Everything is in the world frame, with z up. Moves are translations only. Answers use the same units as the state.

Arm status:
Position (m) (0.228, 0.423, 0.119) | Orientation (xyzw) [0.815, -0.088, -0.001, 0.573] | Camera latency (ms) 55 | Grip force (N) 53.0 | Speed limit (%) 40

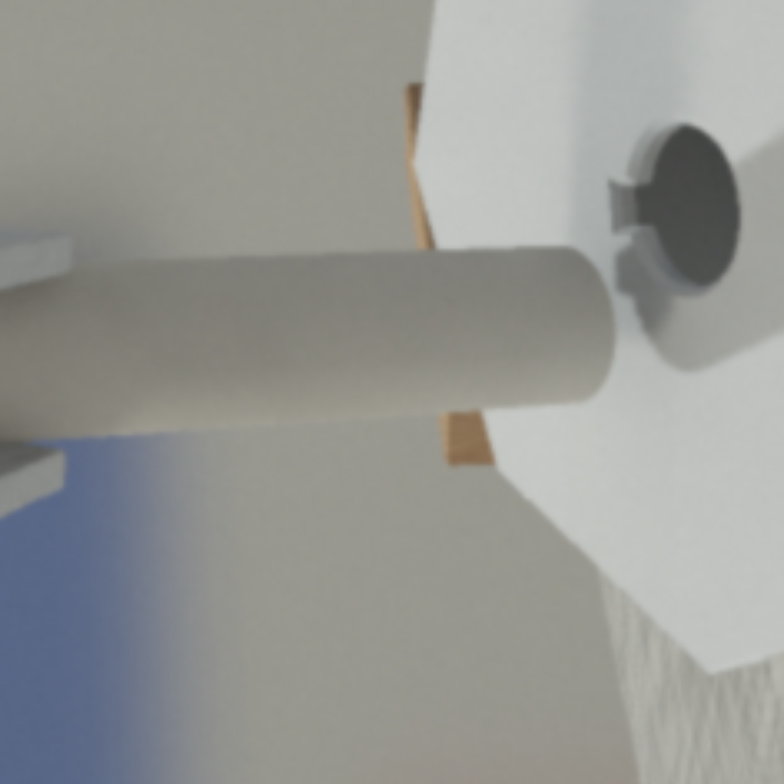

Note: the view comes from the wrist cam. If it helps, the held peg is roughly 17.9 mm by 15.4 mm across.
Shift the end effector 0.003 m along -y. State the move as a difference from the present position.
(0.000, -0.003, 0.000)
